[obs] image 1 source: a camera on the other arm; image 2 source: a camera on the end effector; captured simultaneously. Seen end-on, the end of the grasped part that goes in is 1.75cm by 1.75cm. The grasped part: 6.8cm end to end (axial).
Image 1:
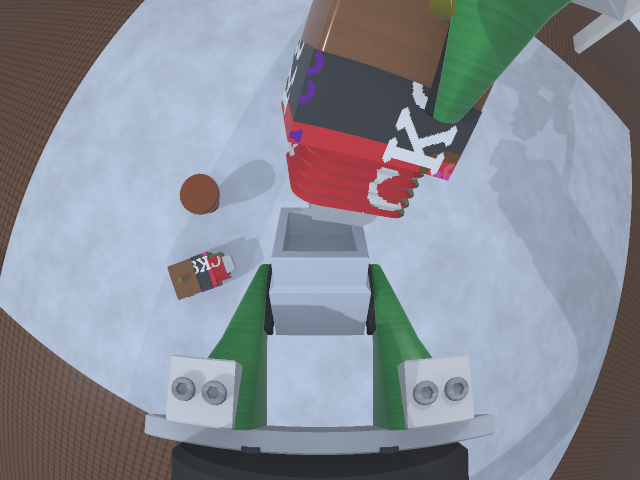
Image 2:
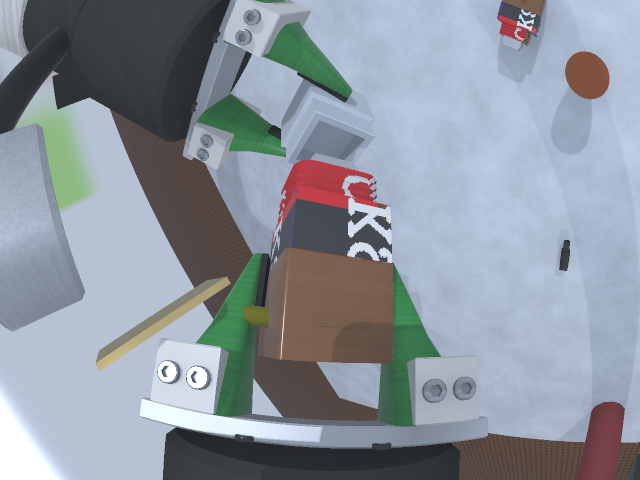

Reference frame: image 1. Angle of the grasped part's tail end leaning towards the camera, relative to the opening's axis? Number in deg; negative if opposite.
0

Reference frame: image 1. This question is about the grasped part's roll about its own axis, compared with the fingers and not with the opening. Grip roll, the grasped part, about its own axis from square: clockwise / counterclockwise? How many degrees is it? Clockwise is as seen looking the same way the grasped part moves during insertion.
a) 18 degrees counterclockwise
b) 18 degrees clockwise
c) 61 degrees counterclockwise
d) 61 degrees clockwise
b

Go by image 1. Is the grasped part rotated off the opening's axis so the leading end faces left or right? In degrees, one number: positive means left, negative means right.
16

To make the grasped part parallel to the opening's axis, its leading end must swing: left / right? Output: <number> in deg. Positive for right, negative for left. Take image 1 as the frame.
16

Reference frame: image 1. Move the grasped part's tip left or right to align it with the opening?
left

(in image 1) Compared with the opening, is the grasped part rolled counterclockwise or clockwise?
counterclockwise

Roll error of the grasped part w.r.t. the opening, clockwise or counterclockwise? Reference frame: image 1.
counterclockwise
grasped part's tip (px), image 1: (332, 208)
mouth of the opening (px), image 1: (319, 229)
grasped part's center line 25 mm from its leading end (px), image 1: (363, 124)
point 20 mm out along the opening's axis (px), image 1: (319, 166)
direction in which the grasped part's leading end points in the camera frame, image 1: [-0.28, 0.76, 0.59]
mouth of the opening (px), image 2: (330, 149)
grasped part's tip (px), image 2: (327, 167)
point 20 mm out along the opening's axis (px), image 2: (336, 184)
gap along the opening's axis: 7 mm
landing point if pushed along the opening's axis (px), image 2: (325, 155)
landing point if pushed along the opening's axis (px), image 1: (332, 229)
